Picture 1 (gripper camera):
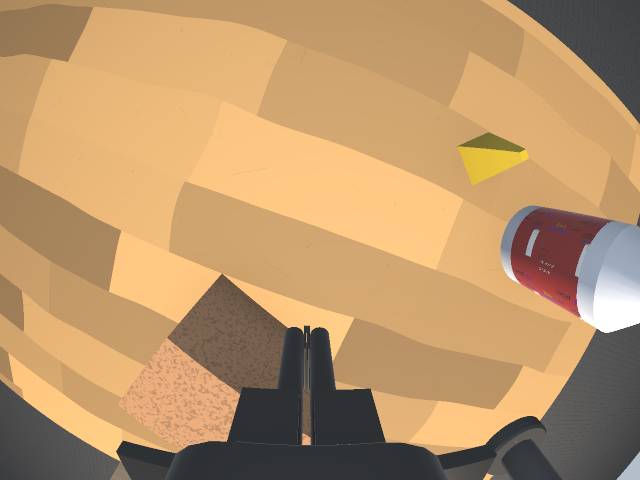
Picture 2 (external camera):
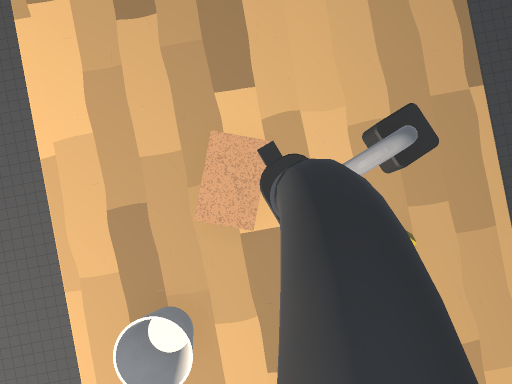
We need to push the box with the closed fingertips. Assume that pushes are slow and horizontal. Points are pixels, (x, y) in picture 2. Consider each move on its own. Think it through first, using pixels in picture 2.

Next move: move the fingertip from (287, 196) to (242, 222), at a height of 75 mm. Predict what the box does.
Center of mass: (234, 182)
Looking along the push, its line passes 47 mm left of the center of mass.
Pushing on the left turns it clockwise.
Answer: It slides, and turns clockwise by about 25° (seen from above).

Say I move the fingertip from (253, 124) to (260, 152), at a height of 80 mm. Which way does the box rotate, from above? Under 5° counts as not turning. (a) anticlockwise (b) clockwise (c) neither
Center of mass: (234, 182)
Looking along the push, its line passes 39 mm left of the center of mass.
Pushing on the left turns it clockwise.
Answer: b
